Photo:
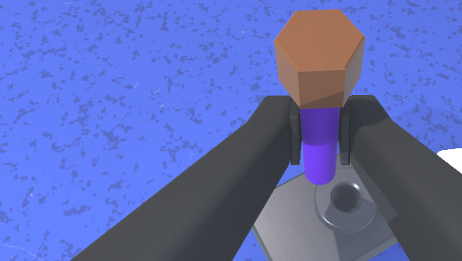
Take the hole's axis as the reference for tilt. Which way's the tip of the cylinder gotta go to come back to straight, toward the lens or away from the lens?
Away
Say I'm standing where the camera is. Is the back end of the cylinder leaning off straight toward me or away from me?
Away
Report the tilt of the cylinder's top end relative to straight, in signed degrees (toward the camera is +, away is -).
-2°
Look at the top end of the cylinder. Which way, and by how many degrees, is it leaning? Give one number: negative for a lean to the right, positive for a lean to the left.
+2°
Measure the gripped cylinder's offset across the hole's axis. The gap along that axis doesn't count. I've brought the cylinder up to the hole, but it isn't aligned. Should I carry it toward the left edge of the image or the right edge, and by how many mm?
The right edge, 11.2 mm
